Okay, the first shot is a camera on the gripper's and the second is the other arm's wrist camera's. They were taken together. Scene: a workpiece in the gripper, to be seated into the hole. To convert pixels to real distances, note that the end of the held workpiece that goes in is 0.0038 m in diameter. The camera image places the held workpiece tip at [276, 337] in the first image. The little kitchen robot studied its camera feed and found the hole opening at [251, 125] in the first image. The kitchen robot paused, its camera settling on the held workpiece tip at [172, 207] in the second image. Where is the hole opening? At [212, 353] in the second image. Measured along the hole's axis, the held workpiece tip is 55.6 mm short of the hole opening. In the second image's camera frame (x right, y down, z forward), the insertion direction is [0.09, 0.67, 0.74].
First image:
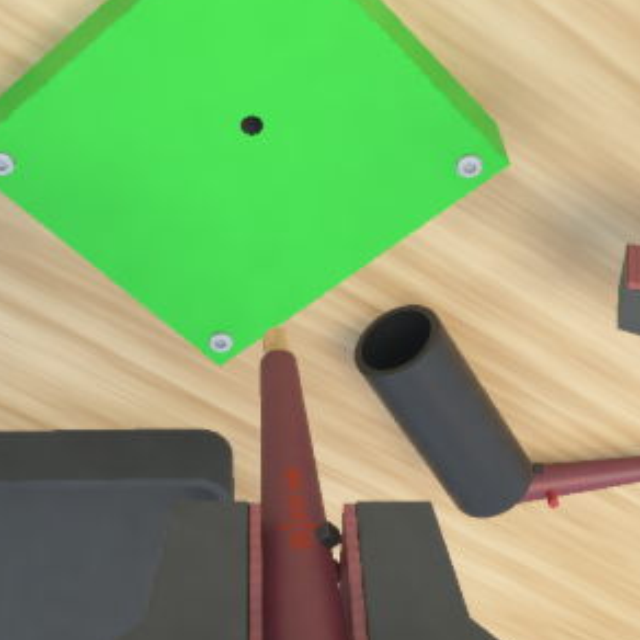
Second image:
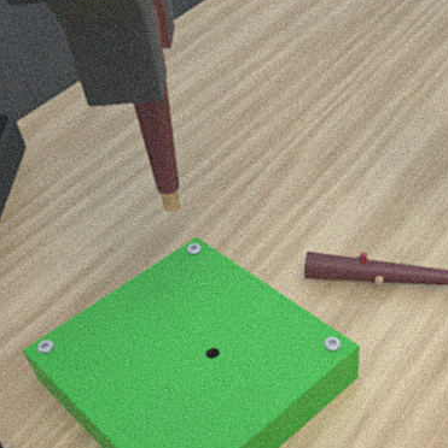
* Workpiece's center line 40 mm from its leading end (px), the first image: [298, 569]
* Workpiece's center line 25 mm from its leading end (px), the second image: [152, 107]
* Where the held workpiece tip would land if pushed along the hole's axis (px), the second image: [208, 362]
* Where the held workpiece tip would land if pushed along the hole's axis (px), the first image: [271, 130]
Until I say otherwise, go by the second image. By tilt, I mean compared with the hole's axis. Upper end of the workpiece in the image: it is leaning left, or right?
right
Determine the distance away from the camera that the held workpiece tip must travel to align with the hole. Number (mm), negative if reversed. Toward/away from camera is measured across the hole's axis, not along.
+3.2
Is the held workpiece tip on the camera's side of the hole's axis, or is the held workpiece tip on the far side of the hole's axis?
Camera's side
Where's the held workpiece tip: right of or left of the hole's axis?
Left
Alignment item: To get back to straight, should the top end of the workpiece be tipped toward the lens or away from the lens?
The top end should be tipped 3° away from the lens.
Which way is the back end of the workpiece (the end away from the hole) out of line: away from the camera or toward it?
Toward it
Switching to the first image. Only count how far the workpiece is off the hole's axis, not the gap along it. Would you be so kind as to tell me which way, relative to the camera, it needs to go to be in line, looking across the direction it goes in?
Toward the camera
